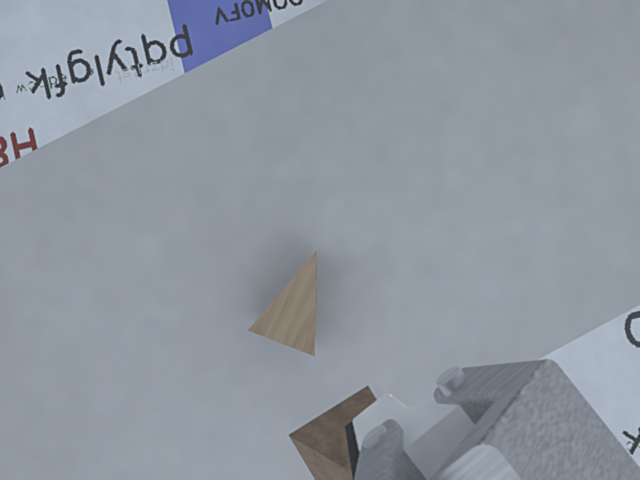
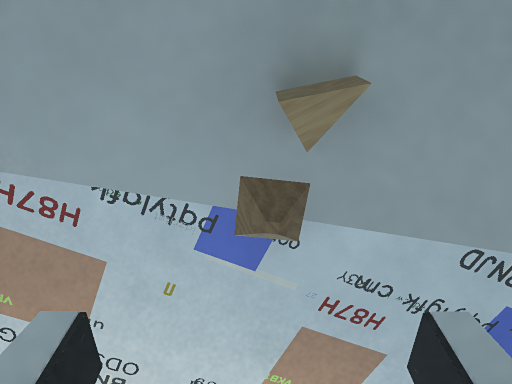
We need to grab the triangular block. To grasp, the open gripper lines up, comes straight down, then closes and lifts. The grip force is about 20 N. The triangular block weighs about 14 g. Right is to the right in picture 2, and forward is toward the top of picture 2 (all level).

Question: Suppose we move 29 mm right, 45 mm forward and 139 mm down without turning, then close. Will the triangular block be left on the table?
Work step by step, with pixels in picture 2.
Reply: Open fingertips: (235, 78) and (378, 78)
Their height above the table: 12 mm
Way in: clear.
The fingers overlap it by 19 mm from their tips.
Width at the pads: 20 mm
Once gripped, the pads press on it about 20° from head-on.
Weight: about 14 g
Center of mass: (314, 107), 12 mm horizontally from the middle of where it's gripped
The pads can hold that.
Answer: No.
